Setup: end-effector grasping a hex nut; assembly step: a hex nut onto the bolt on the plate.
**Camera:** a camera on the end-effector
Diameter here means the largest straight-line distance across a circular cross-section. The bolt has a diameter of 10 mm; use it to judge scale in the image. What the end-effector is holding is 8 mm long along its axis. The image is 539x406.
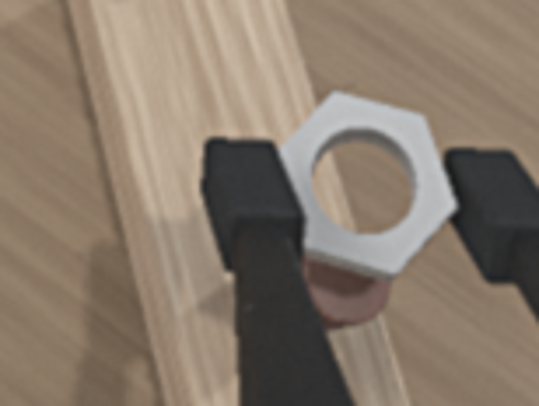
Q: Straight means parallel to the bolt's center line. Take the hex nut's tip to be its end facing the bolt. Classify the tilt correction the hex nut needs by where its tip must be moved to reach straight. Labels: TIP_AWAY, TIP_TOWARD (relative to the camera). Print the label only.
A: TIP_TOWARD
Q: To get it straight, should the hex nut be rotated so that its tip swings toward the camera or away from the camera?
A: Toward the camera
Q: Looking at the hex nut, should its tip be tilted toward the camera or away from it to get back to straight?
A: toward
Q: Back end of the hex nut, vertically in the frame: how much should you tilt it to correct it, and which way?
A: 6°, down
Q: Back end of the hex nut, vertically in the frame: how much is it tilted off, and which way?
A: 6°, up
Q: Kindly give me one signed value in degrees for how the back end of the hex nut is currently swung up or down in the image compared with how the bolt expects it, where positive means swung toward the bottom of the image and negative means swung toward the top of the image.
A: -6°
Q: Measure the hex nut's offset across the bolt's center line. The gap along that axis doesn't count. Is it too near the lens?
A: No
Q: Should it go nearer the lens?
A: Yes
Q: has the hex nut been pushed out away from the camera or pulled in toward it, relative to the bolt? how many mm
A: pushed out away from the camera, 2.6 mm
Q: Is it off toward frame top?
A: Yes
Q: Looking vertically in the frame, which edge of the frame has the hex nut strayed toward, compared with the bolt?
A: The top edge
